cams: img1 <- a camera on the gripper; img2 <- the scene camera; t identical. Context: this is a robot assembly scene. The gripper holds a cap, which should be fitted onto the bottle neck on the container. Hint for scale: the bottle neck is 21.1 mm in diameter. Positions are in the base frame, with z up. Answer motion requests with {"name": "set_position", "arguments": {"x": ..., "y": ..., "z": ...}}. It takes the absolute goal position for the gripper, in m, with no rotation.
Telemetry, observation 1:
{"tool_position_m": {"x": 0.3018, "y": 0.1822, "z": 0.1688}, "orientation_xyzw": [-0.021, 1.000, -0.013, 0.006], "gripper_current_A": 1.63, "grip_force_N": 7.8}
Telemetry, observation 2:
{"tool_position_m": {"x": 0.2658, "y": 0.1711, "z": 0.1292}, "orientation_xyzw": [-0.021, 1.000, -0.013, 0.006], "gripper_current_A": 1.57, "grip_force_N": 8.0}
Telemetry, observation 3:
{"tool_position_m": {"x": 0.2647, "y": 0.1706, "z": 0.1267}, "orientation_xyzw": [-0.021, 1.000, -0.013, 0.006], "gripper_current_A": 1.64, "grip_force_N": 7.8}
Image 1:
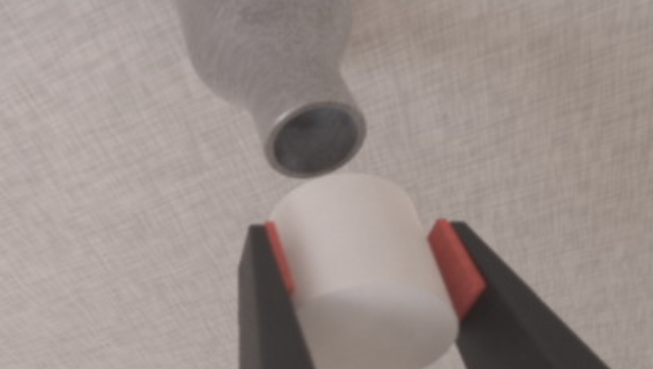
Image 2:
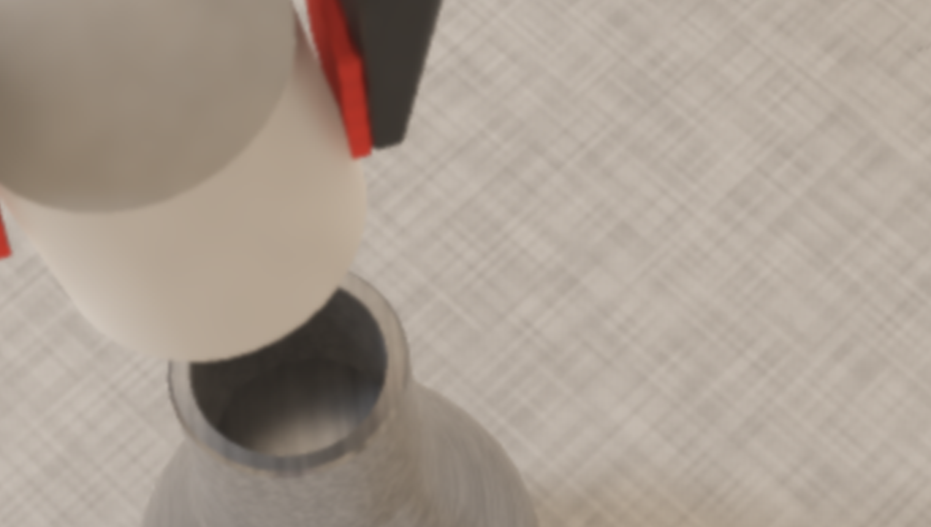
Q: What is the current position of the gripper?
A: {"x": 0.2647, "y": 0.1706, "z": 0.1267}
